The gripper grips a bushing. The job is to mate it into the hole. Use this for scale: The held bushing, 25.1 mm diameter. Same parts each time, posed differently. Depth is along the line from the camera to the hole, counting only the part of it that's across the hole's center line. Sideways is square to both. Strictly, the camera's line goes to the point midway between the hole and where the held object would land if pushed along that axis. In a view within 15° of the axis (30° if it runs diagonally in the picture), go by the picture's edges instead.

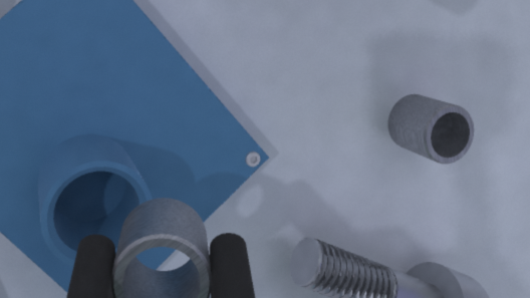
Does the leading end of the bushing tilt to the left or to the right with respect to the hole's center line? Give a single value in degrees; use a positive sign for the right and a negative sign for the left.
14
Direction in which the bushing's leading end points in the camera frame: [-0.01, -0.11, 0.99]

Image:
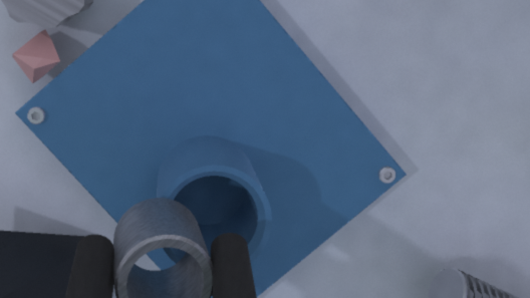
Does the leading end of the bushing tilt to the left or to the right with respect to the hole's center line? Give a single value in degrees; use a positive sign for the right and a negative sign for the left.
-6
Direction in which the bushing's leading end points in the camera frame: [-0.13, -0.12, 0.98]

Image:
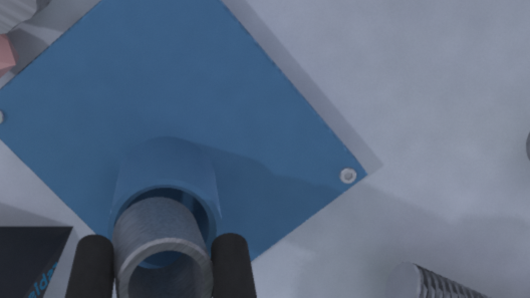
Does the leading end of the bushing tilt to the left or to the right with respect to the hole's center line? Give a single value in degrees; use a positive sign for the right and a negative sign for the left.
-8
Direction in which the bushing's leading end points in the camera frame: [-0.16, -0.17, 0.97]
